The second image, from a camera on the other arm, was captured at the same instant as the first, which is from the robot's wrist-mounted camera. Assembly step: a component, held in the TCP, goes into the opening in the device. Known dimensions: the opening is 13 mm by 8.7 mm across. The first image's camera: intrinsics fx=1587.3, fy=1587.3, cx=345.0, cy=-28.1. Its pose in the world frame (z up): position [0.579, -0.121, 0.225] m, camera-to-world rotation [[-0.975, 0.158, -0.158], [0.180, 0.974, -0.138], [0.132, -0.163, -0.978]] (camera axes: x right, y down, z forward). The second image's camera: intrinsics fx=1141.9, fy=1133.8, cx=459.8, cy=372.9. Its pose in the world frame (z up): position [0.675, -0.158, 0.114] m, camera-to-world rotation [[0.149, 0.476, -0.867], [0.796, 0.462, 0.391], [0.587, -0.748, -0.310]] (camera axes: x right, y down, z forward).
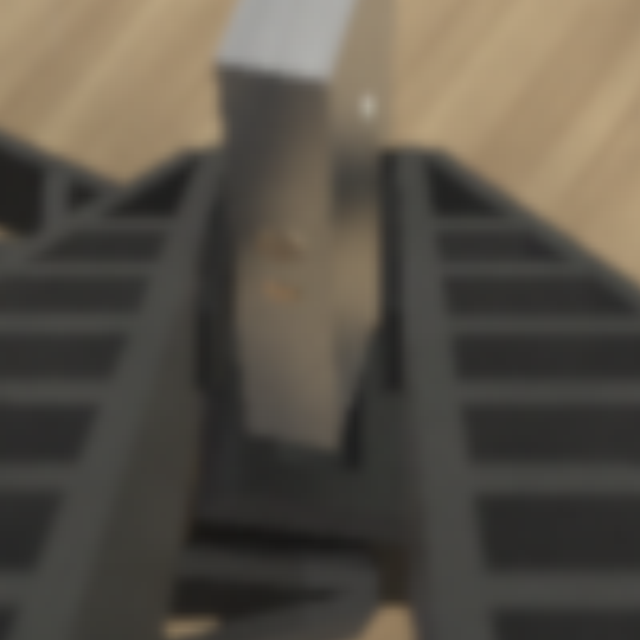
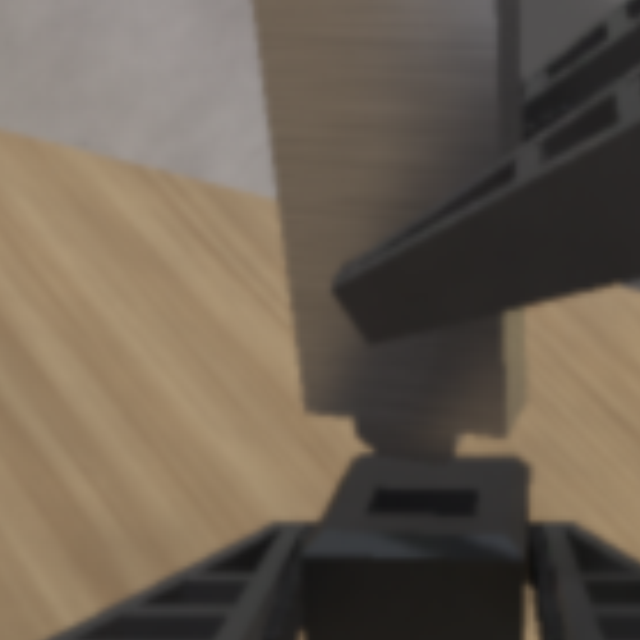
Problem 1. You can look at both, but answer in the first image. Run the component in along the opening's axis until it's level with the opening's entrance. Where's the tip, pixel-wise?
(307, 403)
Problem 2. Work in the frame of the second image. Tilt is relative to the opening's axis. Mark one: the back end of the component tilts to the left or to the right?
left
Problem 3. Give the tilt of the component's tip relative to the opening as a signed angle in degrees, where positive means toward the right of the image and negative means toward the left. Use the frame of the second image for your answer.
+2.8°
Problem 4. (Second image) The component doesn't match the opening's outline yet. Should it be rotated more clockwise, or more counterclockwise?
It should be rotated more counterclockwise.
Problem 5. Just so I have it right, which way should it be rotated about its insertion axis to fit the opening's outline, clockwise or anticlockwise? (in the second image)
Anticlockwise
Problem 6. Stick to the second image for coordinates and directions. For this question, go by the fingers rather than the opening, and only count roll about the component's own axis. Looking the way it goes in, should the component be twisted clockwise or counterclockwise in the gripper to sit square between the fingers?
It should be twisted counterclockwise in the gripper.
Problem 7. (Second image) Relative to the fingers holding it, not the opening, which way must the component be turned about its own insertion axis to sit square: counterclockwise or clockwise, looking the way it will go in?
Counterclockwise
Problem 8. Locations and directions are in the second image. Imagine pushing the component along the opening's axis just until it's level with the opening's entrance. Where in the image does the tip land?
(419, 505)
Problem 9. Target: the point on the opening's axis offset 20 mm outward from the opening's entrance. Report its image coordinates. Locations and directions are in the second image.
(421, 340)
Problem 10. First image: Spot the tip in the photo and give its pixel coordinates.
(324, 365)
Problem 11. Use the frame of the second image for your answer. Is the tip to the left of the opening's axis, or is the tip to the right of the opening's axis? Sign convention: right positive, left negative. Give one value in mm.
-0.6
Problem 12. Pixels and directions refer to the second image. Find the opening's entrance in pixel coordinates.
(423, 501)
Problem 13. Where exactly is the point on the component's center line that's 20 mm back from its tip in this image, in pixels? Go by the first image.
(320, 240)
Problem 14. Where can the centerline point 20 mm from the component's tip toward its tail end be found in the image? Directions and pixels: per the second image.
(407, 295)
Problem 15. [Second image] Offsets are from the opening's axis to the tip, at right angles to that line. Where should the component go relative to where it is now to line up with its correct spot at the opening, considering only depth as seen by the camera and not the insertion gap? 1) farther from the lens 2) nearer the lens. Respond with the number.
1
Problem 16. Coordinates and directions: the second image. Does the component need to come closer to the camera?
No.
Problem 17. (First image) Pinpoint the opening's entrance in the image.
(321, 408)
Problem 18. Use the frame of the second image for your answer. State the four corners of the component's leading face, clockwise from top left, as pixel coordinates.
(393, 432), (459, 440), (444, 465), (377, 455)
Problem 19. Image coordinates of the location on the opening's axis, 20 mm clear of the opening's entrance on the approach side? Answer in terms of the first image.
(370, 298)
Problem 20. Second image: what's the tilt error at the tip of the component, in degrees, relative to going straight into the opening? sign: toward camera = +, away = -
-14.2°
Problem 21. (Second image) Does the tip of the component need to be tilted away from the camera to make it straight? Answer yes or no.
no
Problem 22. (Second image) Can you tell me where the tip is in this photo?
(418, 448)
